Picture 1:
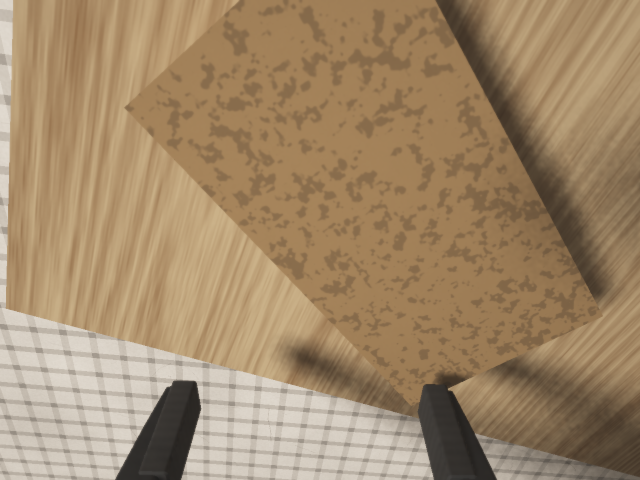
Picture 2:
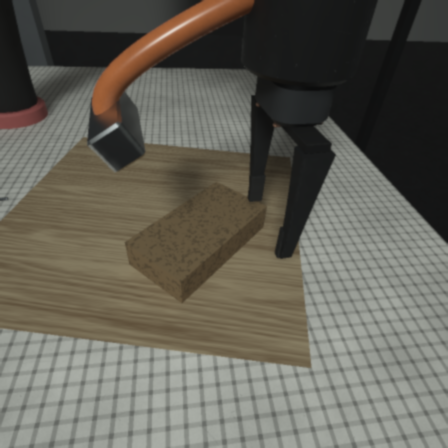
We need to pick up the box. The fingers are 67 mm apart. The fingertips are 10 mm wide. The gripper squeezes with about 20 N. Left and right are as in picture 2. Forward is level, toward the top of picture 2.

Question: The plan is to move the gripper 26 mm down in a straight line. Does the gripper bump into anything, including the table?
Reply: Yes
